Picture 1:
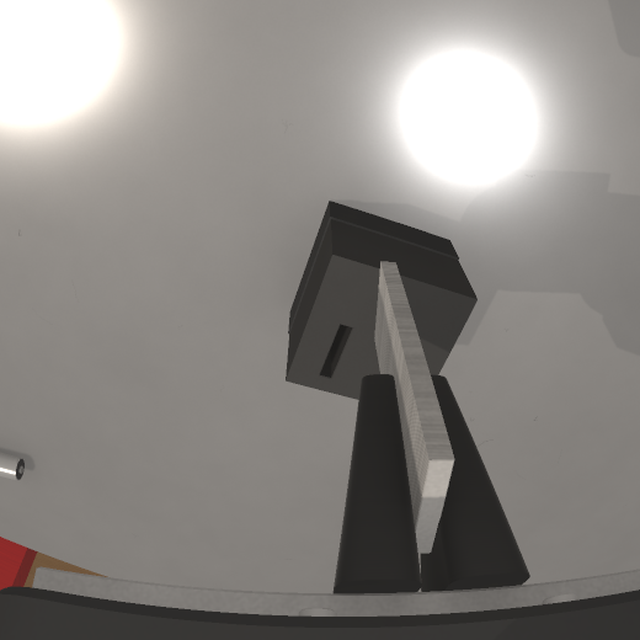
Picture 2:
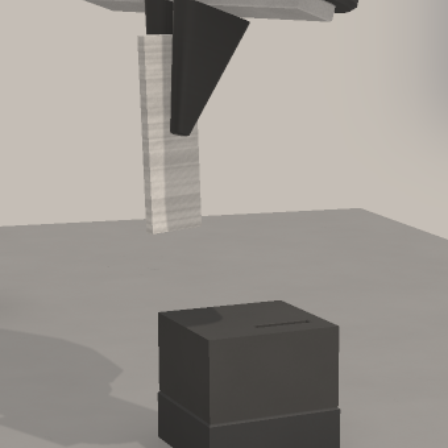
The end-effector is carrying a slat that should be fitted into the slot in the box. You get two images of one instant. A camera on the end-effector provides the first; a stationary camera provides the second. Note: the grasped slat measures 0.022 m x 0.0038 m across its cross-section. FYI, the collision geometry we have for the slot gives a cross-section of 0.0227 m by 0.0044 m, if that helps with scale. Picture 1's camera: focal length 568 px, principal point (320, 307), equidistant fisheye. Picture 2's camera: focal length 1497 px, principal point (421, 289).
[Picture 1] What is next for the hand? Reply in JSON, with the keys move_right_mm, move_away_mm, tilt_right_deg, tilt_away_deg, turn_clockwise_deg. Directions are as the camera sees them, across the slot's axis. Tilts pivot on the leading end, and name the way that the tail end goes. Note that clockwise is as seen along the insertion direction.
{"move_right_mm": -16.0, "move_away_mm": 41.3, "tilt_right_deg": -1, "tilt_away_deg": 1, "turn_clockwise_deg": 17}
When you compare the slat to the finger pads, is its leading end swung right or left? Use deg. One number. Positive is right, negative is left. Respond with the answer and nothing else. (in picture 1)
-1
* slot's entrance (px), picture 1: (335, 352)
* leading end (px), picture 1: (384, 301)
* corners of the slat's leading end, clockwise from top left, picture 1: (380, 261), (395, 261), (388, 338), (374, 338)
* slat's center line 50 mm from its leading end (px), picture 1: (413, 430)
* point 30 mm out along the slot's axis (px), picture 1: (337, 407)
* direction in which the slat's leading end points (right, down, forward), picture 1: [-0.01, -0.47, 0.88]
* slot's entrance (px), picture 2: (282, 323)
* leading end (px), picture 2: (174, 229)
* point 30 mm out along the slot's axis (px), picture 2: (282, 246)
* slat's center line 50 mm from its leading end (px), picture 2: (168, 90)
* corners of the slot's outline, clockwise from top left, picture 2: (252, 325), (306, 319), (311, 321), (257, 327)
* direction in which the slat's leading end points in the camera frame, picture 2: [0.01, 0.98, 0.21]
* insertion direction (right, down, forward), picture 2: [-0.02, 0.98, 0.20]
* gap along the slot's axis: 40 mm
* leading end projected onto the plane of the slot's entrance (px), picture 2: (176, 336)
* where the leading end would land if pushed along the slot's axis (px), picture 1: (372, 240)
